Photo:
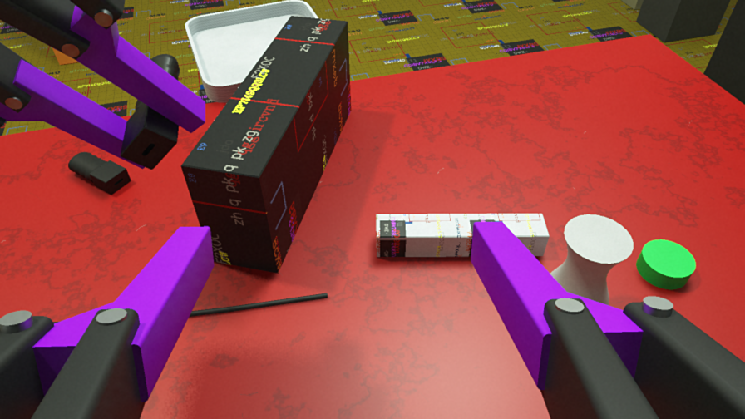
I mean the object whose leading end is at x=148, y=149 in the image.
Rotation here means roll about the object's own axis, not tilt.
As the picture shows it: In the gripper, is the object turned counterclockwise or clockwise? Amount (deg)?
Counterclockwise, 10 degrees
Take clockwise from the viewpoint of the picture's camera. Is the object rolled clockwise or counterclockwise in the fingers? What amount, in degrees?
Counterclockwise, 10 degrees
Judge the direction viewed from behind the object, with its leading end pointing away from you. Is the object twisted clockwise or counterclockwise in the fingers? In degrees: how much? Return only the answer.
Clockwise, 10 degrees
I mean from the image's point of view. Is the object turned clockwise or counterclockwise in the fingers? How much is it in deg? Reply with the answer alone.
Counterclockwise, 10 degrees
